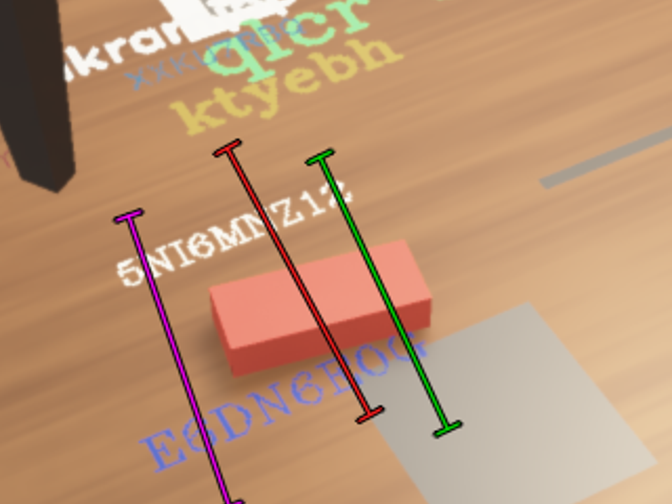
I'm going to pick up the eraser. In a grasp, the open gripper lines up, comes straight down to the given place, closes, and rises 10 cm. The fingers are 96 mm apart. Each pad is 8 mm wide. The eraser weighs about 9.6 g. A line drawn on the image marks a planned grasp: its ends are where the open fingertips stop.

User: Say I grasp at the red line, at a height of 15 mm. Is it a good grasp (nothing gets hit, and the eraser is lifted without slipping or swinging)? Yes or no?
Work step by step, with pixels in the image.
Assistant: Open fingertips: [227, 148] and [370, 414]
Way in: clear.
Between the pads: nothing. They close 3 mm short of it.
Answer: No
